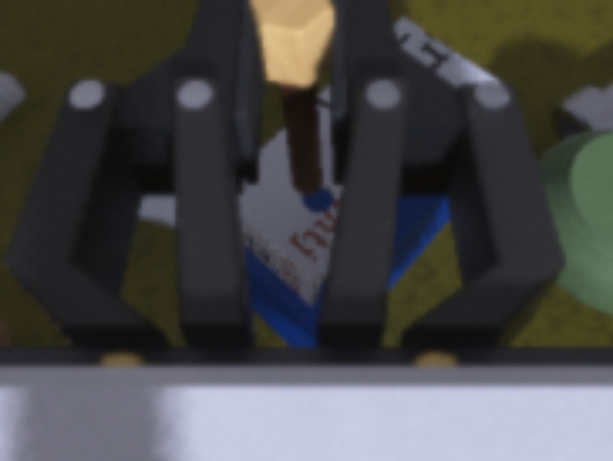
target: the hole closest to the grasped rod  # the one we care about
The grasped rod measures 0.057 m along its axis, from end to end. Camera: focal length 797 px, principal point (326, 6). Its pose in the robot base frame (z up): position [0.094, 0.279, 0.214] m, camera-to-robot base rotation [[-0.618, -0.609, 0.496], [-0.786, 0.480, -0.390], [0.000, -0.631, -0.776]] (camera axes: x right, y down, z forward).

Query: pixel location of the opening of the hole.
(318, 197)
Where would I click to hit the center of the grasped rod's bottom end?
(307, 181)
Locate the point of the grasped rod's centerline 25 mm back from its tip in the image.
(301, 115)
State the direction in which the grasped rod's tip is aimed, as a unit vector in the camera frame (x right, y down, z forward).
[0.02, 0.65, 0.76]
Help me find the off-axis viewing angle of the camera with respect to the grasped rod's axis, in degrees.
28
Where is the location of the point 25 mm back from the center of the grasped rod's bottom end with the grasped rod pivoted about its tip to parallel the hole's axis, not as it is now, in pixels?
(304, 117)
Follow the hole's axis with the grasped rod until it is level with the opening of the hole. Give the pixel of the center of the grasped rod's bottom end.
(308, 204)
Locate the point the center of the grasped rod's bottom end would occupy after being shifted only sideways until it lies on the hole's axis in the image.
(317, 174)
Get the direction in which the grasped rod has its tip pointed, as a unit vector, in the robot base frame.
[-0.03, -0.01, -1.00]
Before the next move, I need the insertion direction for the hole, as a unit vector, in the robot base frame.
[0.00, 0.00, -1.00]
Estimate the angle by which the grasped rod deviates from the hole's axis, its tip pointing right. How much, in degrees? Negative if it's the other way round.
1
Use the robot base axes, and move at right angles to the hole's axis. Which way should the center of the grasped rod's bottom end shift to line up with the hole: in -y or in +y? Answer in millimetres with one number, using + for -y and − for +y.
2.6
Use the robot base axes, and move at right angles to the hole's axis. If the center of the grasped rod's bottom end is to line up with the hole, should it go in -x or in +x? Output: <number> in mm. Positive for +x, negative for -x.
-0.1
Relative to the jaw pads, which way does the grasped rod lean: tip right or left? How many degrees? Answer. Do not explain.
1° right
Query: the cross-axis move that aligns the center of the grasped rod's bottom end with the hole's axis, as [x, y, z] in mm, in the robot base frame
[-0.1, -2.6, 0.0]
